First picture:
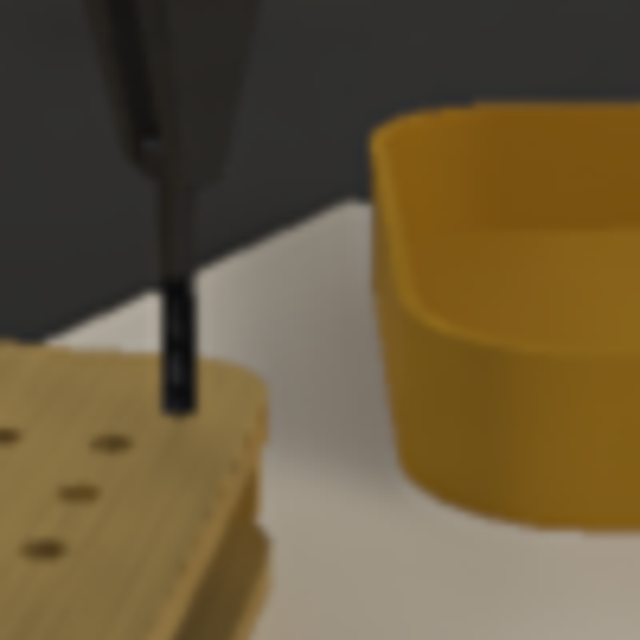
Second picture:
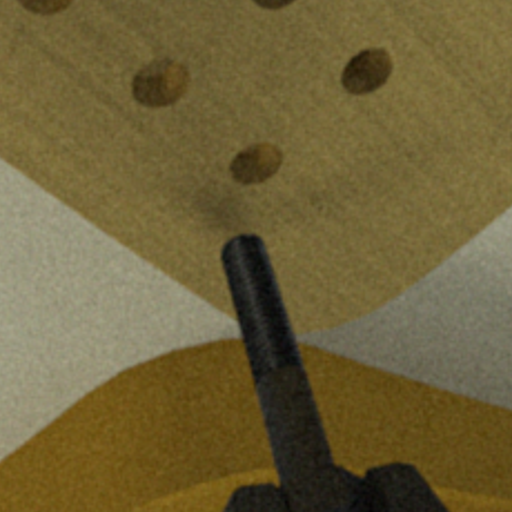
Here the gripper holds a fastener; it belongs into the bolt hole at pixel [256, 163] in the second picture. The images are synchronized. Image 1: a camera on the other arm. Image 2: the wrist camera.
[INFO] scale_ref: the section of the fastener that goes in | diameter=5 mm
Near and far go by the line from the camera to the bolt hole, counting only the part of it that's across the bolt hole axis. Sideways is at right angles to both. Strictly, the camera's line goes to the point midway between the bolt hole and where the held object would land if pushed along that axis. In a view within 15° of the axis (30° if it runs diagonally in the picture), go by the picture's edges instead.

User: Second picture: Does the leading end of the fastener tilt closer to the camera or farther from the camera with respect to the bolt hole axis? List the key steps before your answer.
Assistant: Leading end at x=242, y=249
30 mm back along its center line: x=308, y=480
If it were straight, that would be at x=320, y=481
The difference has a component of 4.4 px closer to the camera
At about 5.22 px/mm, that's 4.4 / 5.22 = 0.8 mm
Its back end leans asin(0.8 / 30) = 2° that way, so its leading end points farther from the camera
Answer: farther
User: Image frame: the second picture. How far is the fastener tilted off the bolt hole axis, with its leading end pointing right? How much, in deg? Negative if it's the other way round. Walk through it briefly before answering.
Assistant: Leading end at x=242, y=249
30 mm back along its center line: x=308, y=480
If it were straight, that would be at x=320, y=481
The difference has a component of 10.9 px left
At about 12.25 px/mm, that's 10.9 / 12.25 = 0.9 mm
Its back end leans asin(0.9 / 30) = 2° that way, so its leading end points right
Answer: 2
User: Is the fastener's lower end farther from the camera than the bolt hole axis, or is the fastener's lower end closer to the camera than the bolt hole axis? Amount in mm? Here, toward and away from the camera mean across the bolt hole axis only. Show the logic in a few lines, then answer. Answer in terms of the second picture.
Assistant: The second picture: leading end at x=242, y=249, bolt hole at x=256, y=163
The first picture: leading end at x=179, y=410, bolt hole at x=110, y=444
Let g be the gap along the axis, d the offset away from the second picture's camera, and s the offset to the right in the second picture
s ≈ -4.5 mm
In the second picture it looks 7.9 mm out along the axis: 0.69 g + 0.72 d + 0.02 s = 7.9
In the first picture it looks 3.9 mm out along the axis: 0.92 g + 0.31 d + 0.23 s = 3.9
Solving: g = 2.4 mm, d = 8.8 mm
Answer: 8.8 mm farther
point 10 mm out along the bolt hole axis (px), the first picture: x=108, y=368
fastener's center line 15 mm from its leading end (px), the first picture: x=178, y=299
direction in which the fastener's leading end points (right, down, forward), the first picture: [0.02, 0.95, 0.32]
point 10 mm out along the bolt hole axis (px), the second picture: x=283, y=229
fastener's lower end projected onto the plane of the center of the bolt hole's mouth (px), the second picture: x=236, y=233
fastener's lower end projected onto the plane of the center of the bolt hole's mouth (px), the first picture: x=180, y=428
